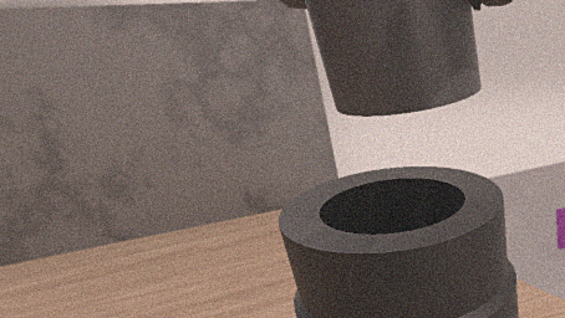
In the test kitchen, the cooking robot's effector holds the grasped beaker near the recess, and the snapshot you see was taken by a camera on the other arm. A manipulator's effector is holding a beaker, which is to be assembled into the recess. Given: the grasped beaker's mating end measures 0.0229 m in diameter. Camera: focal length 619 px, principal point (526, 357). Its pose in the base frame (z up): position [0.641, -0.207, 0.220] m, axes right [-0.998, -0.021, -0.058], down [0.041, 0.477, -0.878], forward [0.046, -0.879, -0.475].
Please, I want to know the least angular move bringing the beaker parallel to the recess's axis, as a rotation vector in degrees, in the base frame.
[-1, -4, 1]
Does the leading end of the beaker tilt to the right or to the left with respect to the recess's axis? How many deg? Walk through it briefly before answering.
Leading end at (409, 96)
10 mm back along its center line: (394, 25)
If it were straight, that would be at (399, 25)
The difference has a component of 4.4 px to the left
At about 6.82 px/mm, that's 4.4 / 6.82 = 0.6 mm
Its tail end leans asin(0.6 / 10) = 3° that way, so its leading end points to the right
Final answer: right, 3°
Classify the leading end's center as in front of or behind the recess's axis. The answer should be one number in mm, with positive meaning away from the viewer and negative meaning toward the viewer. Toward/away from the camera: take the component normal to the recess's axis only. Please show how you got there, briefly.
Leading end at (409, 96), recess at (393, 203)
Gap along the axis ≈ 18.0 mm
Pushed straight in, it lands at (424, 205)
Its miss has a component of 5.4 px toward the viewer
Scale that way ≈ 2.14 px/mm
Offset = 5.4 / 2.14 = 2.5 mm
Final answer: -2.5
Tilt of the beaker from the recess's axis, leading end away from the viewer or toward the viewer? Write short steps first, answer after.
Leading end at (409, 96)
10 mm back along its center line: (394, 25)
If it were straight, that would be at (399, 25)
The difference has a component of 0.3 px away from the viewer
At about 0.99 px/mm, that's 0.3 / 0.99 = 0.3 mm
Its tail end leans asin(0.3 / 10) = 2° that way, so its leading end points toward the viewer
Final answer: toward
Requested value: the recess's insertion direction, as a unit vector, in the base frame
[0.02, -0.13, -0.99]
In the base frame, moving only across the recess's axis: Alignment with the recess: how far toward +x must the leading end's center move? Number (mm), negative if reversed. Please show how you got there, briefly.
Move to the right ≈ -5.4 mm, along [-0.97, -0.22, 0.01]
Move away from the viewer ≈ 2.5 mm, along [0.22, -0.97, 0.13]
x: -5.4 × -0.97 + 2.5 × 0.22 = 5.8 mm
Final answer: 5.8
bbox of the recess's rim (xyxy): [319, 178, 464, 234]
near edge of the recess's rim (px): (396, 233)
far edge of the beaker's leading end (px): (405, 83)
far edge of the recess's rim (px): (390, 179)
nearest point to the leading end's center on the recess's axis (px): (374, 95)
